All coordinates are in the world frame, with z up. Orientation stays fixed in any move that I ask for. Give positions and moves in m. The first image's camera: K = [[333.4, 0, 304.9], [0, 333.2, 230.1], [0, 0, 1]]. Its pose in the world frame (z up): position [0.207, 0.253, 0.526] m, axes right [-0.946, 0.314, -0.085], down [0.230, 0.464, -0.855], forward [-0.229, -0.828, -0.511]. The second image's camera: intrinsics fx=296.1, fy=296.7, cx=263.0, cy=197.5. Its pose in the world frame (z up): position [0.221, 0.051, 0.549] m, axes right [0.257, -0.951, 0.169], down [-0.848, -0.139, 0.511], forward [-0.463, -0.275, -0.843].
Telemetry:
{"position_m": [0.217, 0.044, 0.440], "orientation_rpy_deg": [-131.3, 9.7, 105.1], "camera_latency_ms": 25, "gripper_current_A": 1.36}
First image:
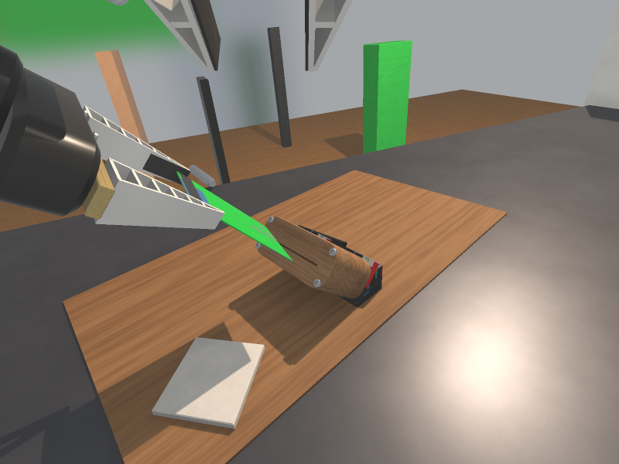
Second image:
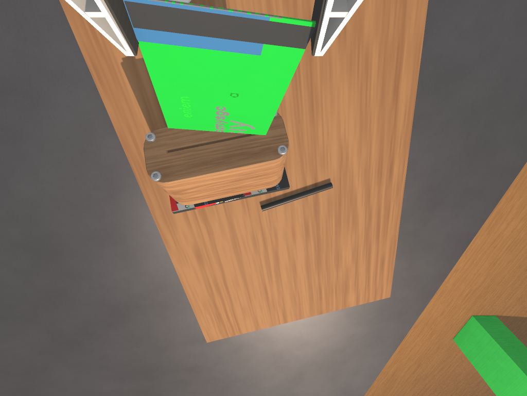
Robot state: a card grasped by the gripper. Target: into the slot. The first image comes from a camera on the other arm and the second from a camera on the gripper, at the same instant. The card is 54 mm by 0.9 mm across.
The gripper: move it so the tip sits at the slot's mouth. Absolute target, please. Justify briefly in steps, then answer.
Now at [0.217, 0.044, 0.440]
Move by [-0.011, 0.001, -0.011]
x: 0.217 - 0.011 = 0.206
y: 0.044 + 0.001 = 0.045
z: 0.440 - 0.011 = 0.429
Answer: [0.206, 0.045, 0.429]
